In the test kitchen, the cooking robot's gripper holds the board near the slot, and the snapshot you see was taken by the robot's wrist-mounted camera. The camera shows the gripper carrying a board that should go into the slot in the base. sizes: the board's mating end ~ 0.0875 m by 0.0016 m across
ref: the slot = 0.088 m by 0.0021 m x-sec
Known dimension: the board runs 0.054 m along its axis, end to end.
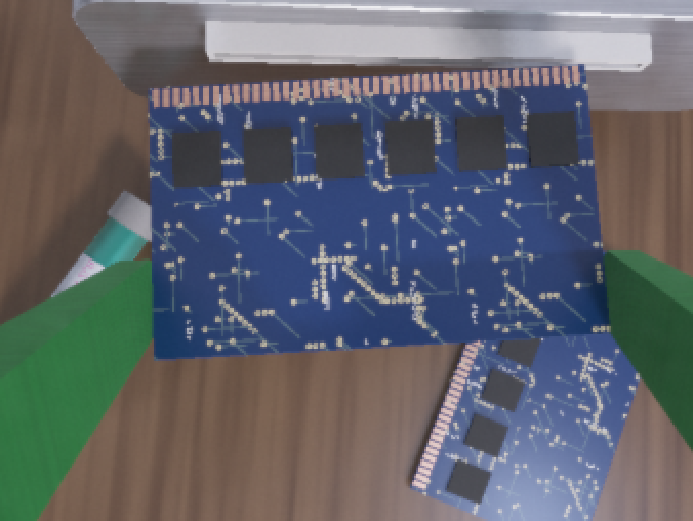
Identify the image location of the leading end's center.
(366, 77)
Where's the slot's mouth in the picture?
(434, 61)
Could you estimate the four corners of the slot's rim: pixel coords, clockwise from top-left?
(222, 53), (635, 63), (630, 67), (223, 58)
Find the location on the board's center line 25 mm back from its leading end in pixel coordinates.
(373, 199)
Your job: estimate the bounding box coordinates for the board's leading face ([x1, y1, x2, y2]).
[159, 63, 574, 90]
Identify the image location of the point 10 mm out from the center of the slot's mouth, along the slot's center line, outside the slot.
(436, 108)
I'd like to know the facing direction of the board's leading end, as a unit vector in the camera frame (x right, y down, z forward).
[-0.06, -0.99, 0.11]
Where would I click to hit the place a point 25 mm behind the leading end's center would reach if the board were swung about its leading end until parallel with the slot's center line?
(369, 199)
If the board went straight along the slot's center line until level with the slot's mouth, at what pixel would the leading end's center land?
(366, 59)
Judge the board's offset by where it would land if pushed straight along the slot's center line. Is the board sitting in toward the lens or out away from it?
in
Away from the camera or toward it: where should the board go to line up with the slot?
Away from it
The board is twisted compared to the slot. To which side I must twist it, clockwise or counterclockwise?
Clockwise
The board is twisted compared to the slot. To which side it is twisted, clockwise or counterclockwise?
Counterclockwise
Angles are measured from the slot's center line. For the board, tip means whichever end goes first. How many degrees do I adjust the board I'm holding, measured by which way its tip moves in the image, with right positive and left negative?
2°
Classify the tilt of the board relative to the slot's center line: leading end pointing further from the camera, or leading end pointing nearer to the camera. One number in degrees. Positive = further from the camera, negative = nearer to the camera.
-1
